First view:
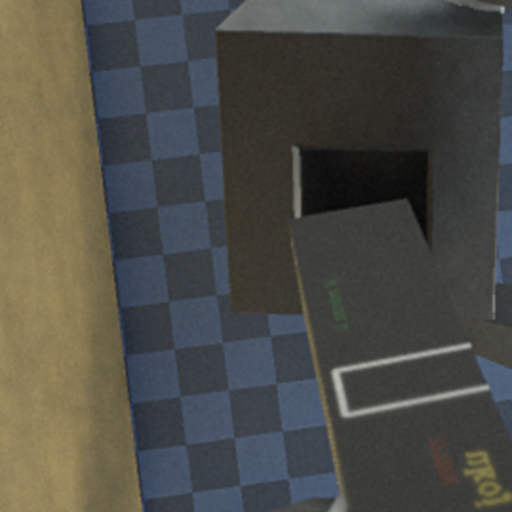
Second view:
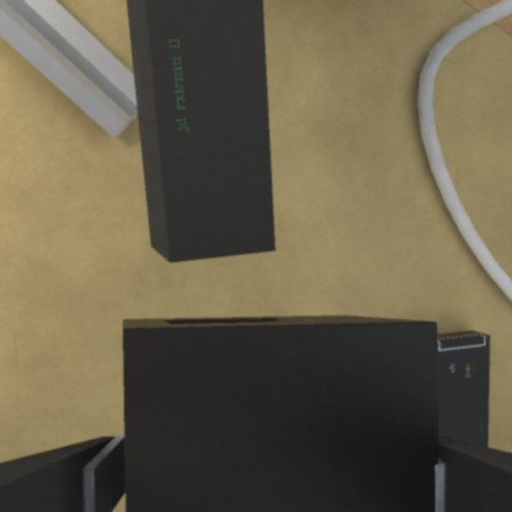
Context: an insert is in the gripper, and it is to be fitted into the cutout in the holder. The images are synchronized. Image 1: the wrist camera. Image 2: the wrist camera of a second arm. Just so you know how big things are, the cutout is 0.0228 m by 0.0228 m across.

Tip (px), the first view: x=355, y=261
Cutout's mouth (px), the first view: x=363, y=213
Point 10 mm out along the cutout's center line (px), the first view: x=358, y=232
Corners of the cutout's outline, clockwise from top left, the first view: x=298, y=150, x=427, y=153, x=426, y=273, x=301, y=270
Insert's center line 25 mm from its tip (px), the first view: x=378, y=337
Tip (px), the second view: x=210, y=248
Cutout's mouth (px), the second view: x=229, y=320
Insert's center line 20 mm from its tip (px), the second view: x=202, y=143
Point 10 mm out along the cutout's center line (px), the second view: x=229, y=269
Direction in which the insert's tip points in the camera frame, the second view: [0.05, 0.96, 0.26]
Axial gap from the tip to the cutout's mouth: 14.2 mm
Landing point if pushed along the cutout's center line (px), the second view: x=211, y=321
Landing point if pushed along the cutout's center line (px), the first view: x=362, y=231
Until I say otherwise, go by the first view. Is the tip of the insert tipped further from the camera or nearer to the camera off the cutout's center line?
Nearer
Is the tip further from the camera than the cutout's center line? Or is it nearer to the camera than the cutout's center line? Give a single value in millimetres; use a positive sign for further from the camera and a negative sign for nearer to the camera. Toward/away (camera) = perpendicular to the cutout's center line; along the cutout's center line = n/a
3.6
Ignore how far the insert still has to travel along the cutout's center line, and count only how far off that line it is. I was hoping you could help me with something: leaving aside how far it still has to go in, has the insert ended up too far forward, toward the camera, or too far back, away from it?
back
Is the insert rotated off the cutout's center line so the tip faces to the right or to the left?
Left
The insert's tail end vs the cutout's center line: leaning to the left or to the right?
Right
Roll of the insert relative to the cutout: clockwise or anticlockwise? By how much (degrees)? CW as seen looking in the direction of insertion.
6.6° anticlockwise
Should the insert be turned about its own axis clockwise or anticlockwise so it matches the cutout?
Clockwise
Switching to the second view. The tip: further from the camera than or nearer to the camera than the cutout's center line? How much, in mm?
0.4 mm nearer
